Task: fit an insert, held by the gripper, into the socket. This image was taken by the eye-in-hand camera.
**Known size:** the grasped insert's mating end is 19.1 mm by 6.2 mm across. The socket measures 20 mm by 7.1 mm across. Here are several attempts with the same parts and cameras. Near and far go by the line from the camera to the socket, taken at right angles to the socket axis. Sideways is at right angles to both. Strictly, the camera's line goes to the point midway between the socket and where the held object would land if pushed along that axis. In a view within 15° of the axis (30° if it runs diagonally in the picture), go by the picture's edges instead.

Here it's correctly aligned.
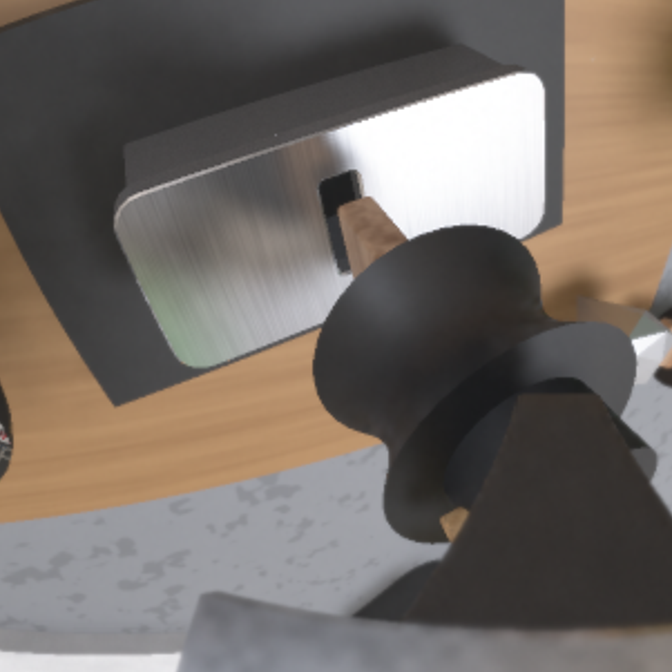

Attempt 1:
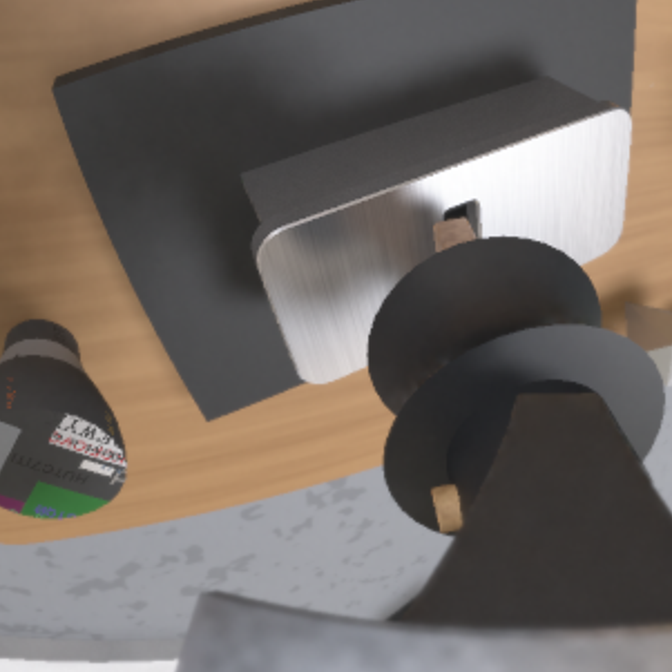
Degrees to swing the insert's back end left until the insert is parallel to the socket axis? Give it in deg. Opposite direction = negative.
-11
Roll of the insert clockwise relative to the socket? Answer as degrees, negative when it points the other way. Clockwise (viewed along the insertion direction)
3
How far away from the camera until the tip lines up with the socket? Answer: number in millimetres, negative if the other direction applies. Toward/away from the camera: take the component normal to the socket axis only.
4
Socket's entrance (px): (464, 248)

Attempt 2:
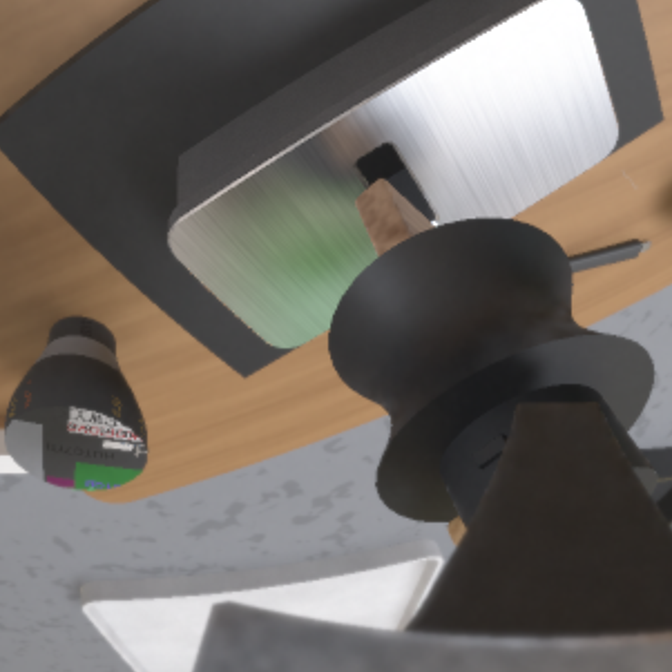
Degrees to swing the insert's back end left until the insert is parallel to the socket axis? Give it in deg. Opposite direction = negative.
0
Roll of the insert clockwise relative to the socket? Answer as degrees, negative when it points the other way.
-11
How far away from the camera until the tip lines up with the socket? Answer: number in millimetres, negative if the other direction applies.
-1
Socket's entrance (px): (398, 194)
